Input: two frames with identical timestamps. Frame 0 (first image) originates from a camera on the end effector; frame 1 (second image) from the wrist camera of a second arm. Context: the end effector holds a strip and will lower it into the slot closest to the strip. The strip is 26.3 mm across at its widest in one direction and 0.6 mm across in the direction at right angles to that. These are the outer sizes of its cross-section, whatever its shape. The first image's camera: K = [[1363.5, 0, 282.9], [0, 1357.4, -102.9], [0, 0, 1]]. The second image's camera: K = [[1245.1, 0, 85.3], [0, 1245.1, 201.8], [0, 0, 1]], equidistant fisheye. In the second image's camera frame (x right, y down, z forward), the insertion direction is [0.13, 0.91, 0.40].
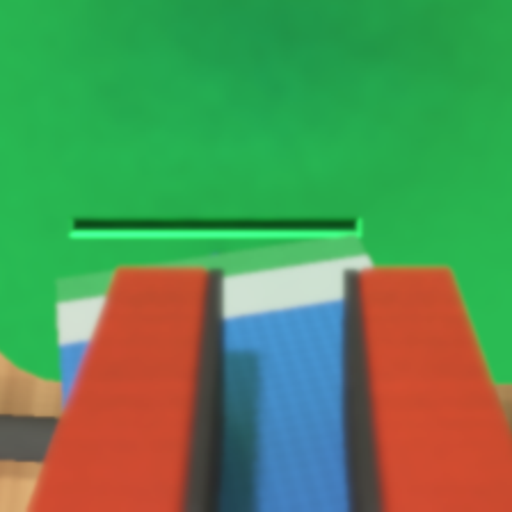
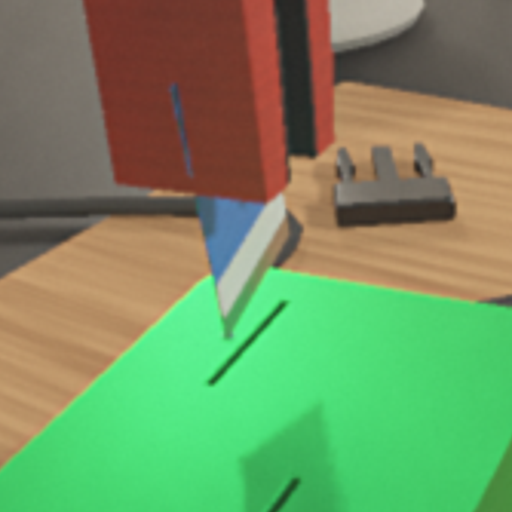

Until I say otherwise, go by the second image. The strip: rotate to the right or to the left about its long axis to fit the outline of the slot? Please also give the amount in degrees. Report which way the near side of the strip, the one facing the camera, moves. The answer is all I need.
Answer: Left, 3.9°

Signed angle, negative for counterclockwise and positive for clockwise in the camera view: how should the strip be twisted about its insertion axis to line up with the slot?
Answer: 3.9°

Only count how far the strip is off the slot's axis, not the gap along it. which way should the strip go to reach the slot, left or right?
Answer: left

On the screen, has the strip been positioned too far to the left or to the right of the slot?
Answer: It has been positioned too far to the right.

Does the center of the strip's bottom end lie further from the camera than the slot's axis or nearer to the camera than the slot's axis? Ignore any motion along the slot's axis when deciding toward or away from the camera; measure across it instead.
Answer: Nearer

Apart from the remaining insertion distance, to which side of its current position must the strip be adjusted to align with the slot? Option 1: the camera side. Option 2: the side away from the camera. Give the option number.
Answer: 2

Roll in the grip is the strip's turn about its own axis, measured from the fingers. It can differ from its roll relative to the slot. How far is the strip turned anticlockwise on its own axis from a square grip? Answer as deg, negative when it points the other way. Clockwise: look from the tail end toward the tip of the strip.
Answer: 3.9

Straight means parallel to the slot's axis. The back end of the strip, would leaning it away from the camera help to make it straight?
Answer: Yes

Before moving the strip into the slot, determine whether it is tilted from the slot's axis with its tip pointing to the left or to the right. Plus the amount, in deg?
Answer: Right, 5.4°

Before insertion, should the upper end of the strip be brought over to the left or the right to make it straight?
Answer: right
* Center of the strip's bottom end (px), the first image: [209, 259]
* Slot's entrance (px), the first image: [215, 227]
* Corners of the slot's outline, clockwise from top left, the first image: [72, 220], [358, 220], [358, 233], [72, 233]
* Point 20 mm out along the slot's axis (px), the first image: [203, 343]
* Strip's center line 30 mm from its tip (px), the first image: [270, 481]
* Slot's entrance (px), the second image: [249, 340]
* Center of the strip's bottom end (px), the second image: [258, 284]
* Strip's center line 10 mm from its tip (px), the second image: [248, 231]
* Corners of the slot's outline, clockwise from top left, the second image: [281, 300], [289, 301], [213, 385], [205, 383]
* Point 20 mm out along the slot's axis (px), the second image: [240, 226]
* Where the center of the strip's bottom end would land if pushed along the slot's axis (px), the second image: [262, 343]
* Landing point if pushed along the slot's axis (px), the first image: [215, 204]
